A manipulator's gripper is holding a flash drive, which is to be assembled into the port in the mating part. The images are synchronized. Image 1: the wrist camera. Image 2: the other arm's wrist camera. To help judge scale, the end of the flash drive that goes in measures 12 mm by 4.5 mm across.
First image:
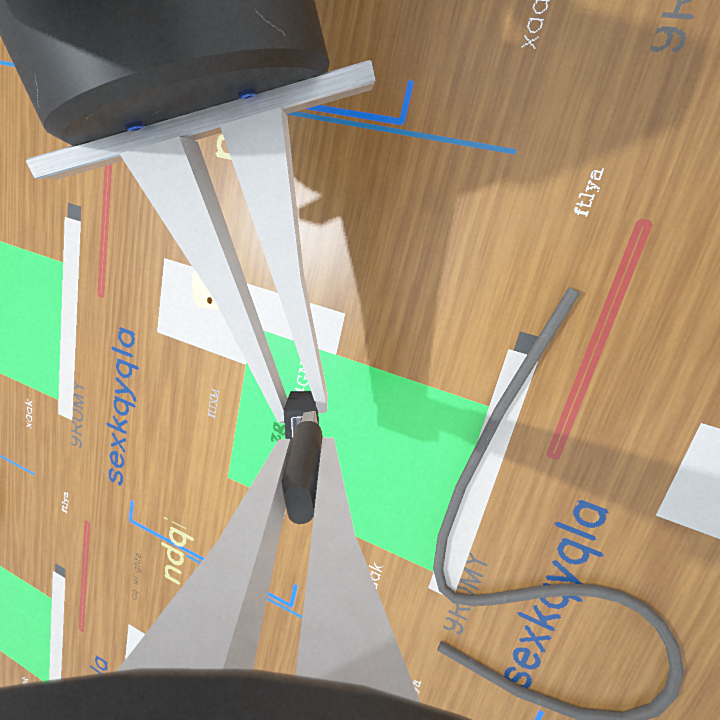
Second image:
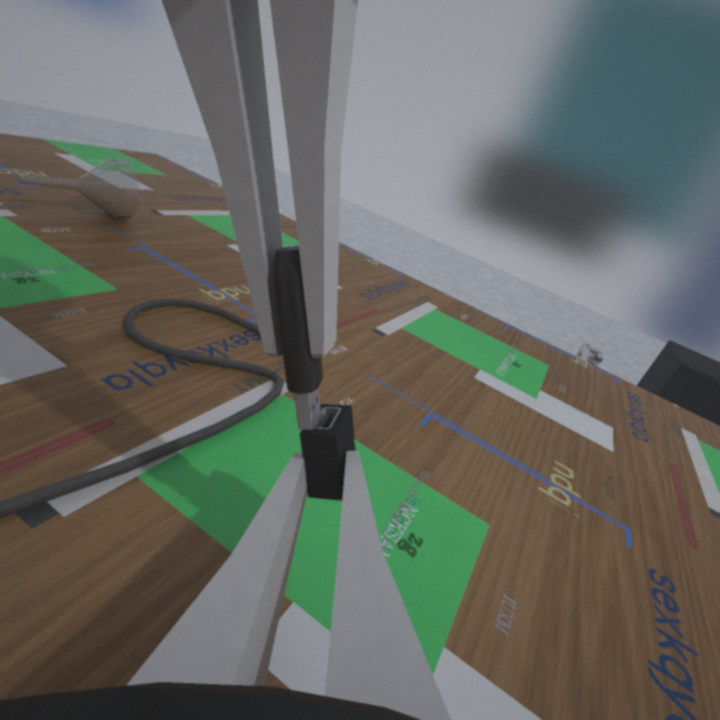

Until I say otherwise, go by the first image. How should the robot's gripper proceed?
Roll the flash drive 7 degrees clockwise, as seen from its rear end. Move the flash drive 3.8 mm left and 3.7 mm farther from the camera. Then slide it straight in.
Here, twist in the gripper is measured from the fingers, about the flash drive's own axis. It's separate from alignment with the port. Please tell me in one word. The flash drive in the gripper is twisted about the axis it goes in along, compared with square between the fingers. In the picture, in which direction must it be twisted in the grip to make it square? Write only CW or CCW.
CW
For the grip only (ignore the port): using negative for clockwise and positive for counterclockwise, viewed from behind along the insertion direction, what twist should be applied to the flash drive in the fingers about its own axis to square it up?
-7°
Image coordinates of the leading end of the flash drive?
(312, 426)
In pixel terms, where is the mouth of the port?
(300, 433)
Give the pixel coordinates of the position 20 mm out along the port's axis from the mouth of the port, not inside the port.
(294, 458)
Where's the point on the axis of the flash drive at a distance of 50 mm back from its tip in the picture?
(299, 503)
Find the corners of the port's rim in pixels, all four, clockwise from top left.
(292, 417), (306, 417), (308, 449), (294, 450)
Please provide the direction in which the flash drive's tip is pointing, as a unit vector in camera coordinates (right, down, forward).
[-0.05, -0.25, 0.97]
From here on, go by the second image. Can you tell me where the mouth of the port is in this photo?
(326, 417)
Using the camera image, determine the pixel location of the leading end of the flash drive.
(309, 420)
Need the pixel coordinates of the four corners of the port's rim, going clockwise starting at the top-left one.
(325, 407), (340, 408), (328, 428), (312, 427)
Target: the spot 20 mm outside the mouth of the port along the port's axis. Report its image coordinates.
(320, 356)
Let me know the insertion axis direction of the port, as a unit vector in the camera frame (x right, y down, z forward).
[0.07, 0.93, 0.36]
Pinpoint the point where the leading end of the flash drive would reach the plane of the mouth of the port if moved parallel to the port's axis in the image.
(310, 421)
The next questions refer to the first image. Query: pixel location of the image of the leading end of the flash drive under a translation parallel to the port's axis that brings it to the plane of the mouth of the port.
(312, 426)
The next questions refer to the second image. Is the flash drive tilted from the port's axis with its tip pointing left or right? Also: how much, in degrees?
left, 1 degree
